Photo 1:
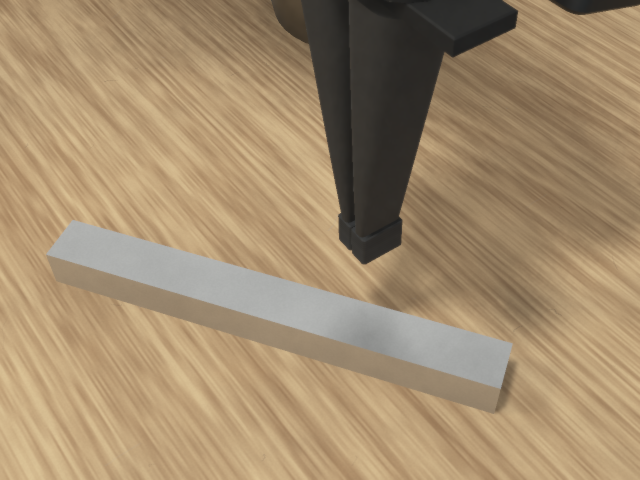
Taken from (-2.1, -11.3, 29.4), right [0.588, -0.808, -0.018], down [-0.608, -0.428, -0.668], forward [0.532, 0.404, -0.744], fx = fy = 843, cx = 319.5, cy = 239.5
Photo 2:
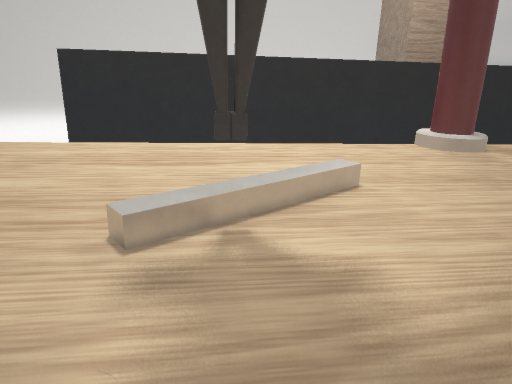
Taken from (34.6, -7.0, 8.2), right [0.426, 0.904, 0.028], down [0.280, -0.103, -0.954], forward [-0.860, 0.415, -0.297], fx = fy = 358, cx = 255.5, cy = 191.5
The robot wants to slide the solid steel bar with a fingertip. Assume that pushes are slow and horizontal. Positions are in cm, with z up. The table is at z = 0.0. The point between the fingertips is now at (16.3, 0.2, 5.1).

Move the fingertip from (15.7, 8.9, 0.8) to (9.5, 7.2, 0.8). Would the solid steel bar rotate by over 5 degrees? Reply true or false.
true
